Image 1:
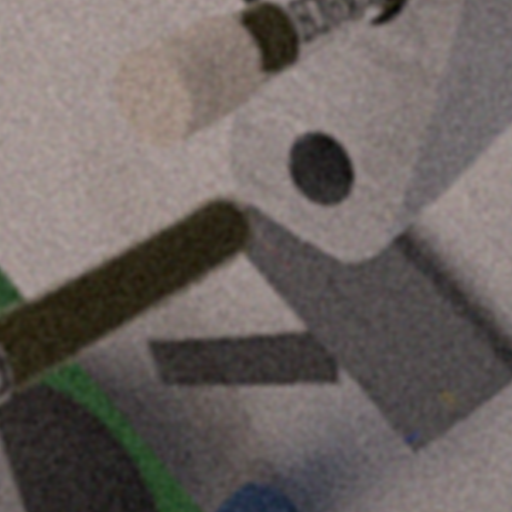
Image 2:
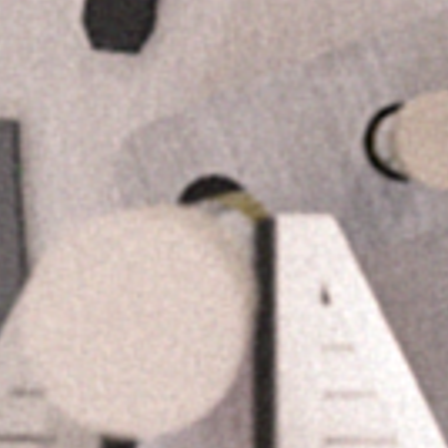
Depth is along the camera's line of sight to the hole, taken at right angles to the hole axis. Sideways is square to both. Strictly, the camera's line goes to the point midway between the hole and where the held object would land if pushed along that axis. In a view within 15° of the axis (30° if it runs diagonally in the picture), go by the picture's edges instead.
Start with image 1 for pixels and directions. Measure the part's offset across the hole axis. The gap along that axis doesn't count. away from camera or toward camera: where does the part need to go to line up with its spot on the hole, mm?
away from camera, 5.2 mm

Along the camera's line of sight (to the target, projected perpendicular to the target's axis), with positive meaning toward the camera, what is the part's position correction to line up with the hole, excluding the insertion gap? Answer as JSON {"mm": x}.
{"mm": -5.2}

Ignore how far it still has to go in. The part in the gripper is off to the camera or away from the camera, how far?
To the camera, 5.2 mm.

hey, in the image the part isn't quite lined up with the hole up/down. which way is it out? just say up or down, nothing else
up
